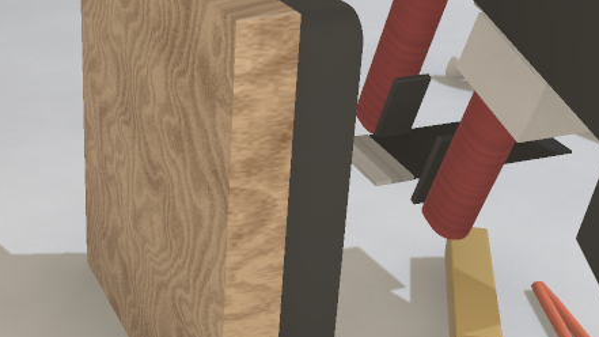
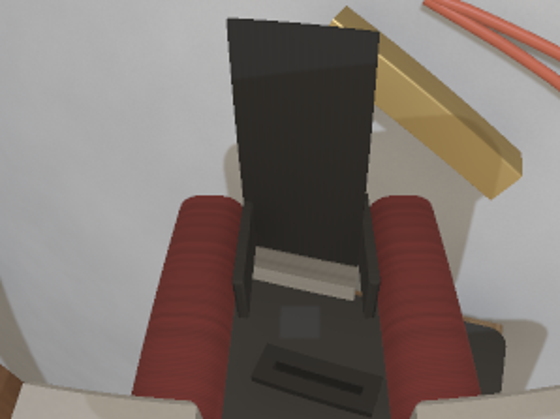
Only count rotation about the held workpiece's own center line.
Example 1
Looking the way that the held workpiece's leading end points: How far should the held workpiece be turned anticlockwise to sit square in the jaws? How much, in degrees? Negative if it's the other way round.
+16
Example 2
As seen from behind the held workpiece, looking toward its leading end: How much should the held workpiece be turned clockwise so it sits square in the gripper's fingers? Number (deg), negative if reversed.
-16
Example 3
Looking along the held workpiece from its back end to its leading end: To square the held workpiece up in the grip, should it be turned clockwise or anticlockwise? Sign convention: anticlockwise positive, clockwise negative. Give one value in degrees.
+16
